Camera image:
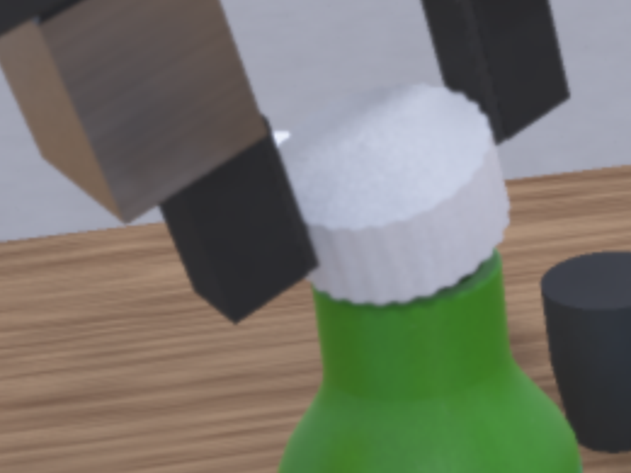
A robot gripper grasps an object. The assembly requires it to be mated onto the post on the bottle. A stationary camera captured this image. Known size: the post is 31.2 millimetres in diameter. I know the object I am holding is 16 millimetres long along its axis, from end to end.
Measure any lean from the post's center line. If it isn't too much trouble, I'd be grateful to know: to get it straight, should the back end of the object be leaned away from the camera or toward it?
Away

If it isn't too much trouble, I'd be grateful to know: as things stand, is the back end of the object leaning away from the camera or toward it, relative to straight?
Toward

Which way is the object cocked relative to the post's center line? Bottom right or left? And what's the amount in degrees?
right, 8°

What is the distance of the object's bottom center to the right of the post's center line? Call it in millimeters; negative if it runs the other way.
0

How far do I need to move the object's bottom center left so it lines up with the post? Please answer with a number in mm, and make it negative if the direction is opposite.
0

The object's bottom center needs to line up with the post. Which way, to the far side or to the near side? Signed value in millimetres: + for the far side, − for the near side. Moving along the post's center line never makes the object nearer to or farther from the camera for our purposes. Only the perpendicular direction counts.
1

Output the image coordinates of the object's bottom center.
(402, 227)

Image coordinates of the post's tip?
(406, 264)

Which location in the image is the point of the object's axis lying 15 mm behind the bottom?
(380, 156)

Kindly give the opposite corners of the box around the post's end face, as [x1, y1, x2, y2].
[315, 227, 497, 305]

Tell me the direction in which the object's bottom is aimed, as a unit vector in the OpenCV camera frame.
[0.15, 0.75, 0.65]

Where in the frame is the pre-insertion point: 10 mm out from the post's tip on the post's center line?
(400, 208)

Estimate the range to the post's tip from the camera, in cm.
31.7 cm

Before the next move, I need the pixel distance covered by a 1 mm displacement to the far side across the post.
2.5

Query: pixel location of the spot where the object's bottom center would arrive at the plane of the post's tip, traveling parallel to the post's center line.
(406, 267)

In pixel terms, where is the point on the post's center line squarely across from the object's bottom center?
(401, 224)
